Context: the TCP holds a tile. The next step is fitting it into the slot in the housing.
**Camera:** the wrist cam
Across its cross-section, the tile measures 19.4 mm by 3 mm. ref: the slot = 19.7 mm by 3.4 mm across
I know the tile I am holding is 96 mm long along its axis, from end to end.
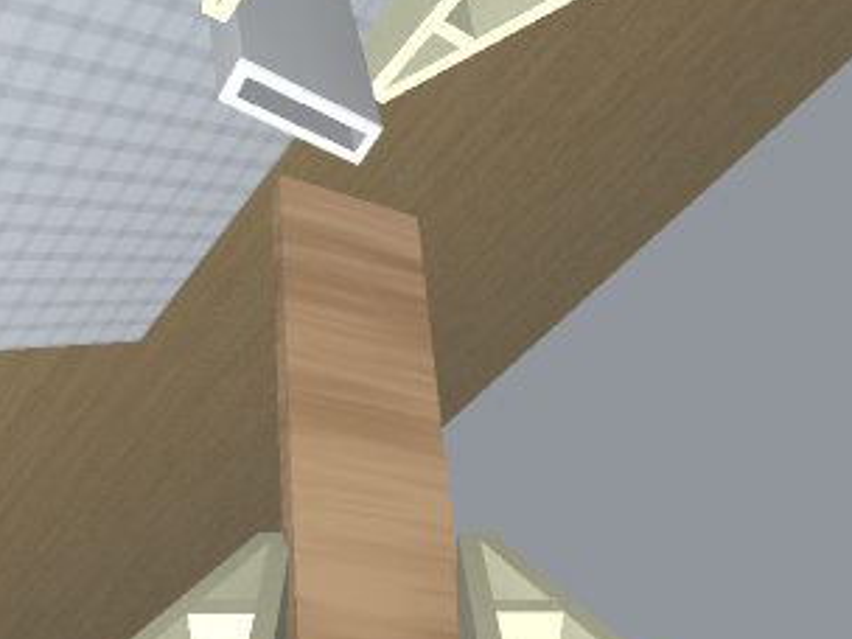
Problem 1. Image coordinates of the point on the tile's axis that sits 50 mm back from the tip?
(372, 554)
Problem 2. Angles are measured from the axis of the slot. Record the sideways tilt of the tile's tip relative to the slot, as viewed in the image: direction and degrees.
Right, 6°
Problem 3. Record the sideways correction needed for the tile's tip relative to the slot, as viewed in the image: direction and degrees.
Left, 6°
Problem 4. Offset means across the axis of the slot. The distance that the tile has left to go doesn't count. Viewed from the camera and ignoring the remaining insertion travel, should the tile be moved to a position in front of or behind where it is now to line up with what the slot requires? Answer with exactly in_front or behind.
behind
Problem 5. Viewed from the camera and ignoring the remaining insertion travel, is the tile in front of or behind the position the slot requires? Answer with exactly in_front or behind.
in_front
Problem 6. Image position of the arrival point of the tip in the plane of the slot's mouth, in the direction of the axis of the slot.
(323, 100)
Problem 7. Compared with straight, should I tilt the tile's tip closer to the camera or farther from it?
Farther from the camera.
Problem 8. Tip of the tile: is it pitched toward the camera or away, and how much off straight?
Toward, 7°
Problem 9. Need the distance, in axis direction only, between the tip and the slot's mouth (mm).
23 mm
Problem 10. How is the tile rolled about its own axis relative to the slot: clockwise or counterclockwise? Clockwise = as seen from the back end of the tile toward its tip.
counterclockwise
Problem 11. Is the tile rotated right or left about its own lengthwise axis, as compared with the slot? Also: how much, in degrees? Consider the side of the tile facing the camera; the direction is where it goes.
left, 8°
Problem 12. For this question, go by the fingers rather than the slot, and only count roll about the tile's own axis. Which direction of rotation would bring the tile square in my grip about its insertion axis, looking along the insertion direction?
Counterclockwise
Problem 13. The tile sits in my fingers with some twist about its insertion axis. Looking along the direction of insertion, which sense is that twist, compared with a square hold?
Clockwise
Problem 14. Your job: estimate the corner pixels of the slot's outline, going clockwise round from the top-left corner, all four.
(246, 76), (367, 134), (355, 152), (235, 96)
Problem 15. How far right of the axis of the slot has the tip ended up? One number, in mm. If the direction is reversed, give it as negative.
3
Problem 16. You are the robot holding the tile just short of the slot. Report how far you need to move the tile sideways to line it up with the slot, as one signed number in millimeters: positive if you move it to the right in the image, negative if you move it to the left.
-3 mm
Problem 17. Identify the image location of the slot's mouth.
(303, 116)
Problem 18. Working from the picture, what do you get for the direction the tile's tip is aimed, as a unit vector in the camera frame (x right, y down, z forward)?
[-0.07, -0.90, 0.44]
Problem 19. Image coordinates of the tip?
(345, 203)
